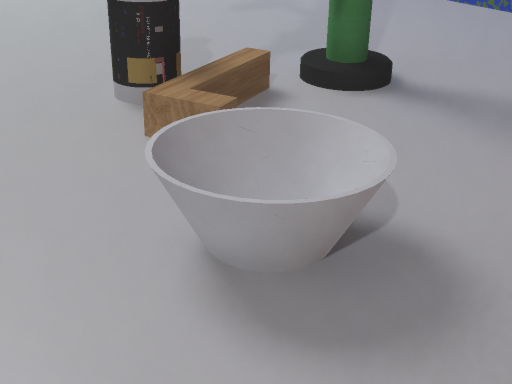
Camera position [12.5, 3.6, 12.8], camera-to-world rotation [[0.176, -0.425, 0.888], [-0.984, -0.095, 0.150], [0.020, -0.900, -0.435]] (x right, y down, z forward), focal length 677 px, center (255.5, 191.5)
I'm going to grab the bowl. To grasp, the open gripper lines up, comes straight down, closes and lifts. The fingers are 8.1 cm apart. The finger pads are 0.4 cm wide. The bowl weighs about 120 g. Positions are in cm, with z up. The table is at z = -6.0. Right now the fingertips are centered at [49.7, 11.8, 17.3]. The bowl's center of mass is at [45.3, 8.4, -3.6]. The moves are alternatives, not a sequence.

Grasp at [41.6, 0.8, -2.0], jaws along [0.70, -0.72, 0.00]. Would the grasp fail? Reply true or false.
true

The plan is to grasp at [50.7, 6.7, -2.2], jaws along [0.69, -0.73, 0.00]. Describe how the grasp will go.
It swings in the fingers, since they grip too far from its center of mass.

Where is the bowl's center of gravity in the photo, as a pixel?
[269, 198]
